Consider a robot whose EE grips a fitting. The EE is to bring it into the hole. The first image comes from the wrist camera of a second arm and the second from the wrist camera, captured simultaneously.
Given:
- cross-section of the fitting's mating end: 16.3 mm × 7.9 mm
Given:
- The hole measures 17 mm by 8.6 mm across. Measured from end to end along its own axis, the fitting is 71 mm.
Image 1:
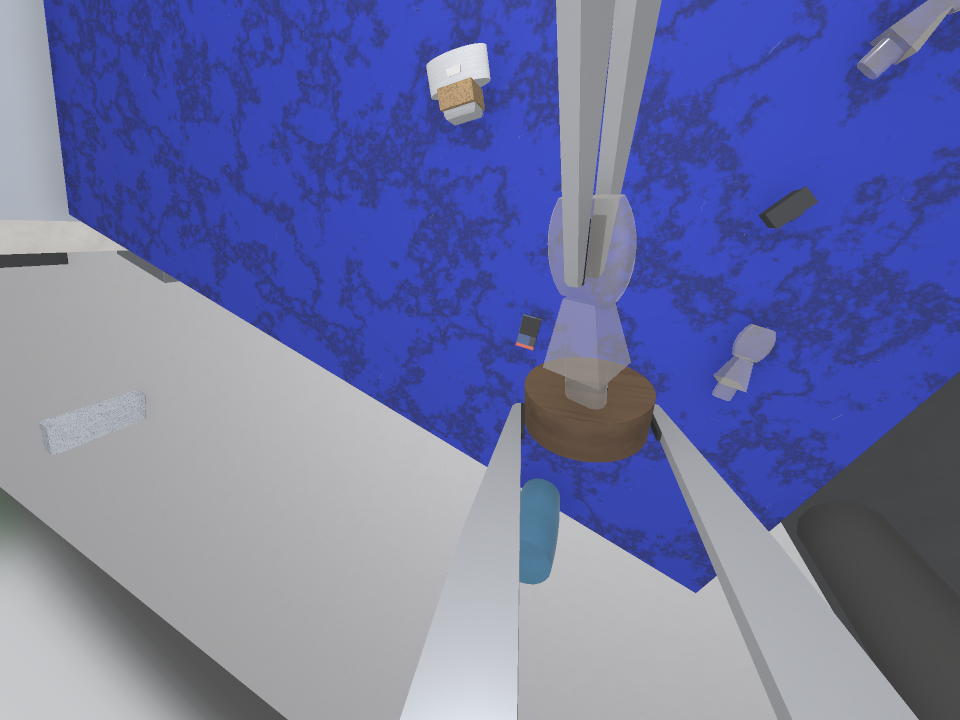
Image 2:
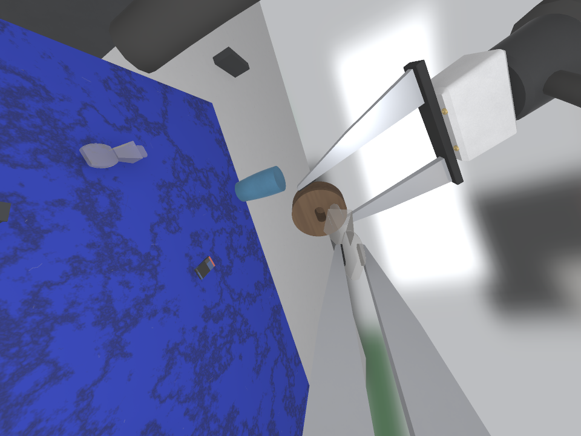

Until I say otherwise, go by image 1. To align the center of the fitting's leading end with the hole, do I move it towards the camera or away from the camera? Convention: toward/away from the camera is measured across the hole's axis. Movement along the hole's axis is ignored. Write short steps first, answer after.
Image 1: tip at (585, 399), hole at (586, 386)
Image 2: tip at (333, 211), hole at (320, 214)
Let g be the gap along the axis, d the offset away from image 1's camera, and s the offset to the right in image 1
s ≈ 0.0 mm
In image 1 it looks -4.8 mm out along the axis: 0.86 g + 0.51 d = -4.8
In image 2 it looks 11.8 mm across the axis (right is positive): -0.97 d - 0.25 s = 11.8
Solving: g = 1.6 mm, d = -12.2 mm
Answer: Away
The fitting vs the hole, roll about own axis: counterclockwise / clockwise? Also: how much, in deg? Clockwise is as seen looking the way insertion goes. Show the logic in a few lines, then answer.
Across its tip, its midline runs from (568, 391) to (603, 406)
Matched to the hole, that would run from (565, 396) to (606, 401)
So it's rolled about 26° clockwise
Answer: Clockwise, 26°
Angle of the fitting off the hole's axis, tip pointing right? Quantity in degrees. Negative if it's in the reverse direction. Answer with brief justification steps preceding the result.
Tip at (585, 399)
50 mm back along its center line: (588, 271)
If it were straight, that would be at (599, 267)
The difference has a component of 10.1 px left
At about 3.33 px/mm, that's 10.1 / 3.33 = 3.0 mm
Its rear end leans asin(3.0 / 50) = 3° that way, so its tip points right
Answer: +3
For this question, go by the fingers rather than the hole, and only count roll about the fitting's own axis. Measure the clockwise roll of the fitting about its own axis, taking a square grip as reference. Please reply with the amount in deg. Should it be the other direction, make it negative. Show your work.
Across its tip, its midline runs from (568, 391) to (603, 406)
Square in the fingers, that would run from (566, 393) to (605, 404)
So it's rolled about 10° clockwise
Answer: +10
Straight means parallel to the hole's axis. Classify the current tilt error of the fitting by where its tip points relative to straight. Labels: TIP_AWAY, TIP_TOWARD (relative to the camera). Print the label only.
TIP_AWAY
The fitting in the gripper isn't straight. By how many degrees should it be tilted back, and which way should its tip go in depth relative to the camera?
5°, tip toward the camera
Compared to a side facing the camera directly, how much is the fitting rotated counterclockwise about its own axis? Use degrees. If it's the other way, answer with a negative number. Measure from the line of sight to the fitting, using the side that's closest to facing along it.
-32
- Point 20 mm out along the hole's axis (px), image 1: (591, 342)
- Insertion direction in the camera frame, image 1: [0.05, 0.89, 0.46]
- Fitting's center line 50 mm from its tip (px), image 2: (348, 247)
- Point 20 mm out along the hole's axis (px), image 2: (322, 227)
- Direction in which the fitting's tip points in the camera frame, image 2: [-0.06, -0.56, 0.82]
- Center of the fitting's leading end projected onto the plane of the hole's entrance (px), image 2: (333, 210)
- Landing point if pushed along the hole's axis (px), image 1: (584, 402)
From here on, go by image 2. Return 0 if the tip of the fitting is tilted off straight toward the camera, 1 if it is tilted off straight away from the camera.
0
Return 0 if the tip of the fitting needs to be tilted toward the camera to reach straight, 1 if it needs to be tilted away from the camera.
1
